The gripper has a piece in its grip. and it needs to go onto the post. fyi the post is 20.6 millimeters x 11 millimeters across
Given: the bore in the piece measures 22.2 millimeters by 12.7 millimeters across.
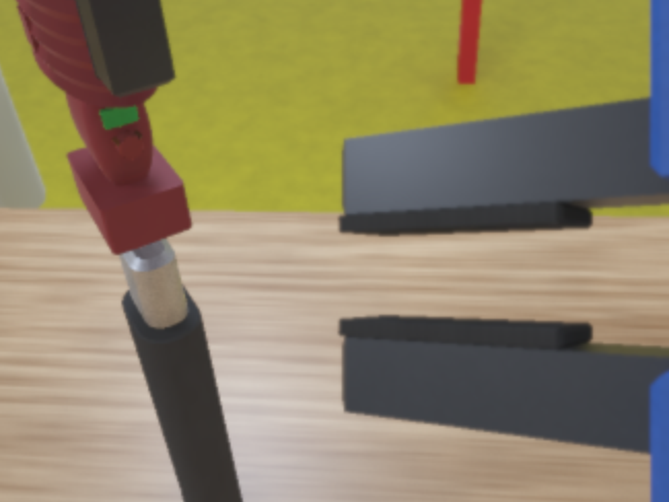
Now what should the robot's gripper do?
It's lined up and straight, so guide it straight on.

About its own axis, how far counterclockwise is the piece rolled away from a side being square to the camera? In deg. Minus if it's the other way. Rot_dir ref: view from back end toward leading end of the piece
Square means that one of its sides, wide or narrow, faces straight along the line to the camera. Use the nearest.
+10
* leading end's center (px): (134, 211)
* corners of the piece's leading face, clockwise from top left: (78, 196), (152, 172), (194, 228), (114, 257)
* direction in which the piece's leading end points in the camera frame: [0.05, 0.76, 0.65]
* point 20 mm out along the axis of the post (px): (122, 166)
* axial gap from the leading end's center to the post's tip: 8 mm
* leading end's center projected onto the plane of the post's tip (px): (141, 238)
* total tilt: 0°
